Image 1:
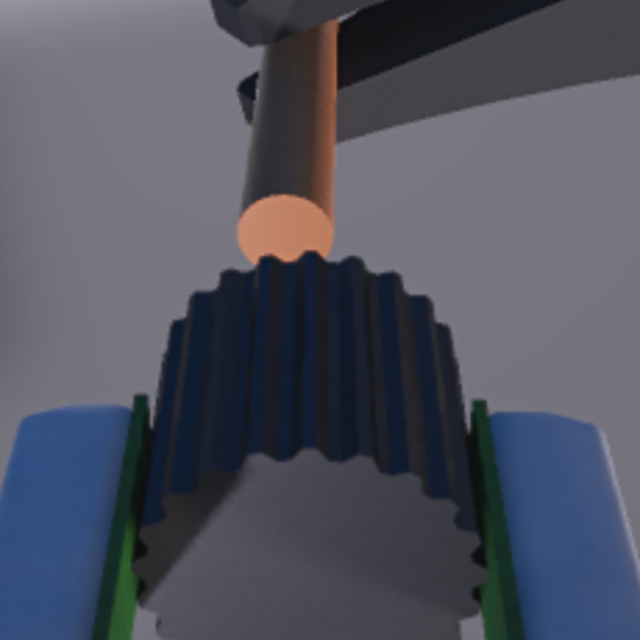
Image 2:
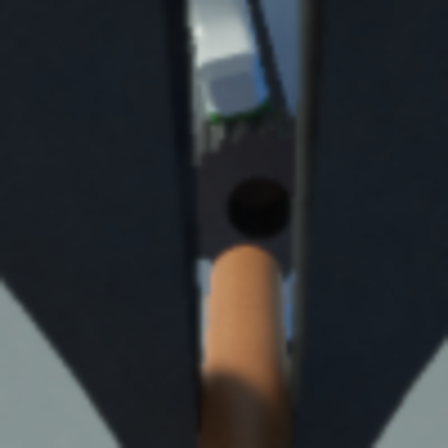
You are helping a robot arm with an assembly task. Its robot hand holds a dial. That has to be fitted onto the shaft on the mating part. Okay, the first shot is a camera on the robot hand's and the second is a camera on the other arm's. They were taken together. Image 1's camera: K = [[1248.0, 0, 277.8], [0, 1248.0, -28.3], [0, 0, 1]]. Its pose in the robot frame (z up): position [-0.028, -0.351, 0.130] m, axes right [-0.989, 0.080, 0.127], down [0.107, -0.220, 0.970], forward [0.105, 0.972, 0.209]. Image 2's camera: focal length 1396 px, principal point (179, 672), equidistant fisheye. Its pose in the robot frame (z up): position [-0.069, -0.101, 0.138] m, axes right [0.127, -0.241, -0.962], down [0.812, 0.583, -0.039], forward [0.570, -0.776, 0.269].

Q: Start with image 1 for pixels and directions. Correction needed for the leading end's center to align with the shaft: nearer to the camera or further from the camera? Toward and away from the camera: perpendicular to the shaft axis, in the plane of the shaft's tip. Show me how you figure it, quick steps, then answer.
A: Image 1: leading end at (309, 368), shaft at (285, 235)
Image 2: leading end at (259, 208), shaft at (246, 280)
Let g be the gap along the axis, d the offset away from image 1's camera, and s the offset to the right in image 1
s ≈ 2.6 mm
In image 1 it looks 9.2 mm out along the axis: 0.59 g + 0.81 d - 0.02 s = 9.2
In image 2 it looks 1.8 mm across the axis (right is positive): -0.96 d - 0.28 s = 1.8
Solving: g = 19.3 mm, d = -2.6 mm
So: Further
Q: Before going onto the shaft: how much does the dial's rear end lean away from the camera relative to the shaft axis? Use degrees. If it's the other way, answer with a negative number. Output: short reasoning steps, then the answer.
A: Leading end at (309, 368)
10 mm back along its center line: (309, 480)
If it were straight, that would be at (305, 477)
The difference has a component of 2.7 px further from the camera
At about 11.53 px/mm, that's 2.7 / 11.53 = 0.2 mm
Its rear end leans asin(0.2 / 10) = 1° that way, so its leading end points nearer to the camera
So: 1
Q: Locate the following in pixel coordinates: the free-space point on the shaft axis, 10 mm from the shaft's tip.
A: (279, 311)
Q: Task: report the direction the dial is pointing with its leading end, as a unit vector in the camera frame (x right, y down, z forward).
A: [0.03, -0.43, 0.90]
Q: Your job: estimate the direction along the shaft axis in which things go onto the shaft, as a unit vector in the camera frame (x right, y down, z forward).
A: [0.05, -0.41, 0.91]
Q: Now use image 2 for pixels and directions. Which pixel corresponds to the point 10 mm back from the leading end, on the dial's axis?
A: (256, 186)
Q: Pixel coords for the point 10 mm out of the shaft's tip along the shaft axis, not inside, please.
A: (246, 254)
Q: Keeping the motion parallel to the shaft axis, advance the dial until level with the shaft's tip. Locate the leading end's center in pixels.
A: (261, 254)
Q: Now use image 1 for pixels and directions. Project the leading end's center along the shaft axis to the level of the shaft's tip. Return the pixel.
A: (316, 212)
